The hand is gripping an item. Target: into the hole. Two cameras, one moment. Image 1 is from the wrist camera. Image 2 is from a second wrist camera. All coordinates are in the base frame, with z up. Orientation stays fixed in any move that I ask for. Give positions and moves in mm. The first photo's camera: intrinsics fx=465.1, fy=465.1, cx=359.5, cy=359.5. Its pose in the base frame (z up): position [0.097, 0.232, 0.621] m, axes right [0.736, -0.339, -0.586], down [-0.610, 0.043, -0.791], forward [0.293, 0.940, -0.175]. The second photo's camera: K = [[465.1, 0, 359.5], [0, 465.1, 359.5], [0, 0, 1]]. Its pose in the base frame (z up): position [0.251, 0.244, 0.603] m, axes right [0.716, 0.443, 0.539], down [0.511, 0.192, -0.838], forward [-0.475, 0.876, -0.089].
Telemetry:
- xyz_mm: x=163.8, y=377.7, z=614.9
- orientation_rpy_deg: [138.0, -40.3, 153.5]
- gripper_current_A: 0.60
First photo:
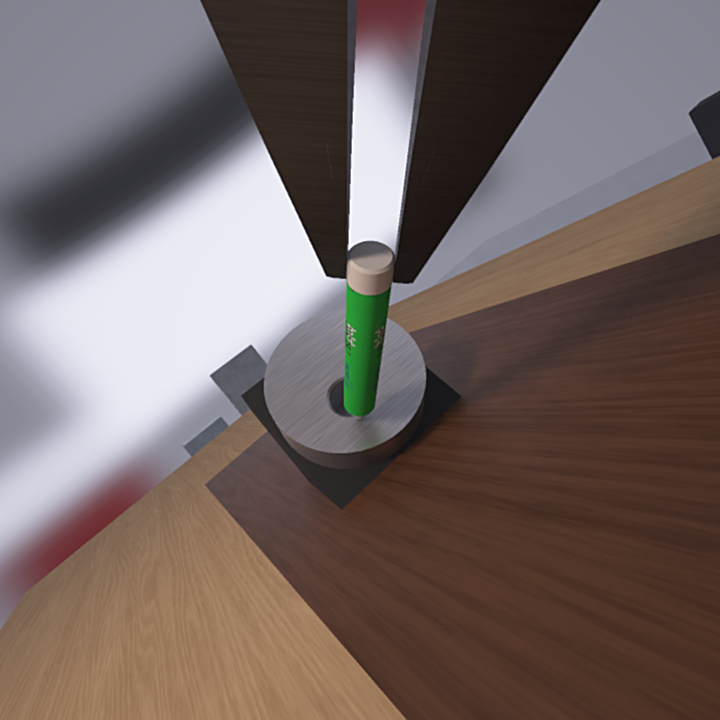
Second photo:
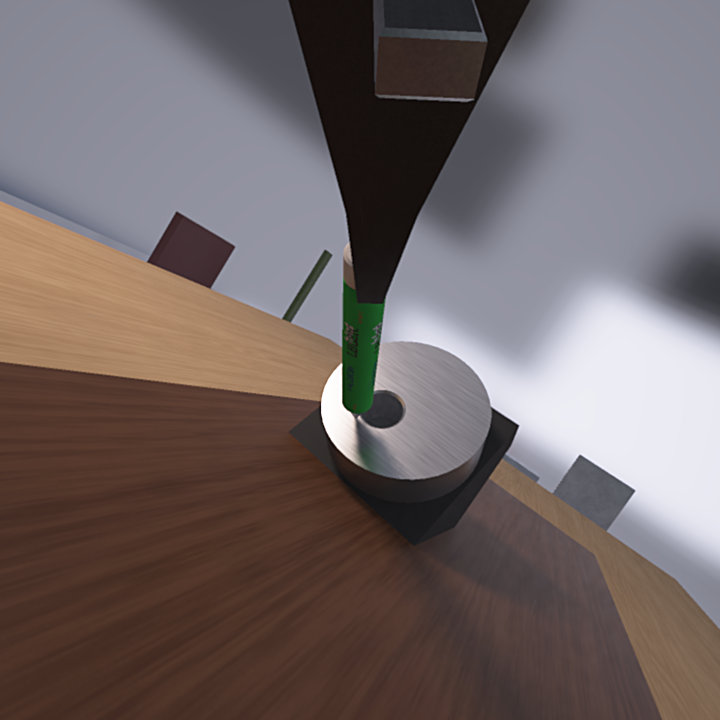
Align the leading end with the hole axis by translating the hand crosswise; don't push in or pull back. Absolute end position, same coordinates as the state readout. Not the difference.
x=170.0, y=385.9, z=625.8
